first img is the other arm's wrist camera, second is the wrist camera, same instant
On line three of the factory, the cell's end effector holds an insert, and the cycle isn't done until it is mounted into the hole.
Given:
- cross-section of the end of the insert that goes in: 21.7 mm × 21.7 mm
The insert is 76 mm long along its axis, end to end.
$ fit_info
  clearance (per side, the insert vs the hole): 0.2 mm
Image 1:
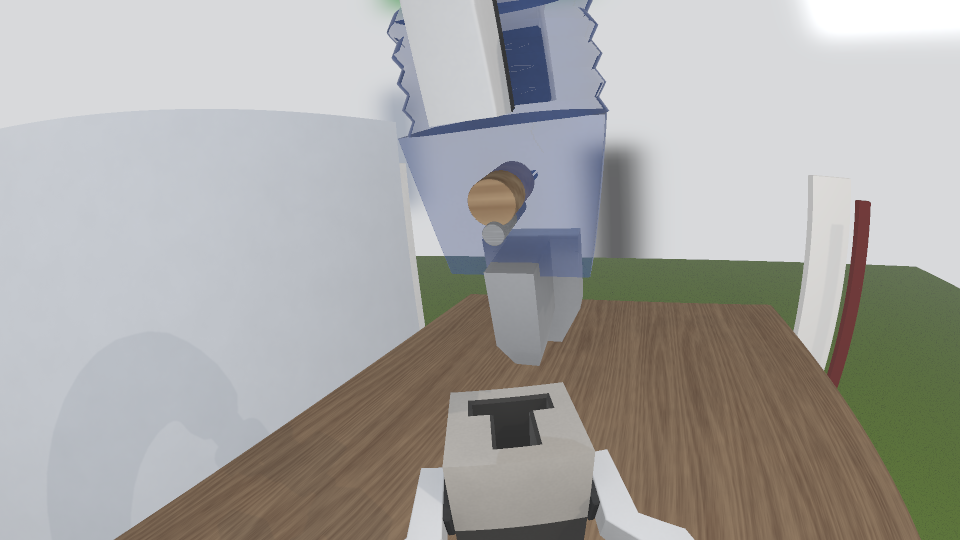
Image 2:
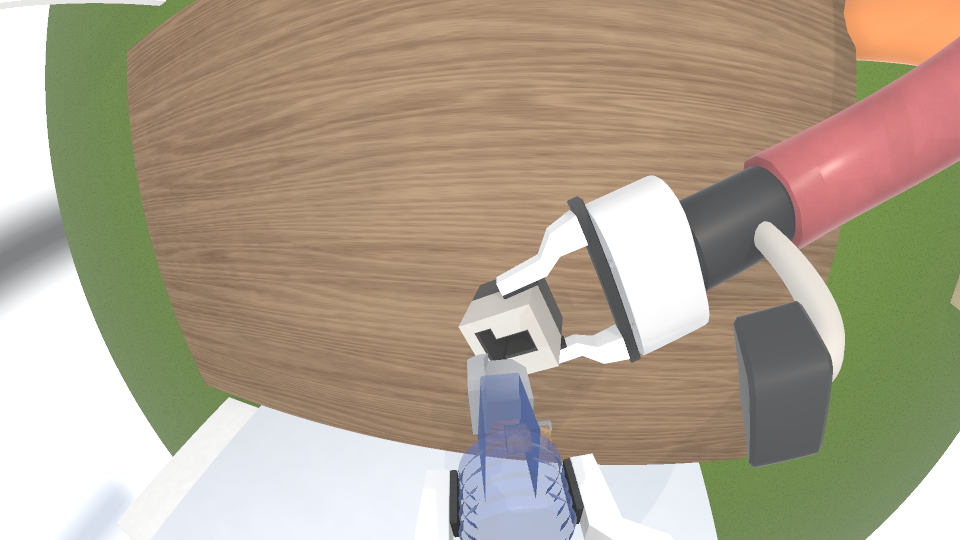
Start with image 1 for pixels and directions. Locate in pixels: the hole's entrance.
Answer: (512, 419)
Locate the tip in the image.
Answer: (533, 347)
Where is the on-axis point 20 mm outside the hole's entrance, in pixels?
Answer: (509, 353)
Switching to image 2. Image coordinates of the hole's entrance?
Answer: (508, 347)
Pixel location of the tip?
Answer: (495, 365)
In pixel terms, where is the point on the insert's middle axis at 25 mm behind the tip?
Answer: (501, 408)
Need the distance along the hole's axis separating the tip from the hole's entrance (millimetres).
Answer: 21.5 mm
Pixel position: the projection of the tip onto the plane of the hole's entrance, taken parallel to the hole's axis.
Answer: (505, 336)
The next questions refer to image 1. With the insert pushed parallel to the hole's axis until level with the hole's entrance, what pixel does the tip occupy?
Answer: (535, 419)
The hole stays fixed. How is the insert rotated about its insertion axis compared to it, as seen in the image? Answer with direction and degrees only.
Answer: clockwise 23 degrees
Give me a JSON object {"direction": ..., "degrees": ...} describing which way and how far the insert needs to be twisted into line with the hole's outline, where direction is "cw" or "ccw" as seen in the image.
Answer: {"direction": "ccw", "degrees": 23}
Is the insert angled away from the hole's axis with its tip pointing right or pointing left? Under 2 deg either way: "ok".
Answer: right
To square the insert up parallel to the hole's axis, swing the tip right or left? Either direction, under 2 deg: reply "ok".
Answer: left
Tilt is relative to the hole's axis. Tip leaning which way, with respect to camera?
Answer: Away from the camera.
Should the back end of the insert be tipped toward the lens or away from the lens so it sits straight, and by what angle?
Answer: Away from the lens, 16°
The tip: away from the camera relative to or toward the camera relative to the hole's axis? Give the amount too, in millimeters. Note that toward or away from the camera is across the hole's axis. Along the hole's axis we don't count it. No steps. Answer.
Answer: toward, 0.4 mm
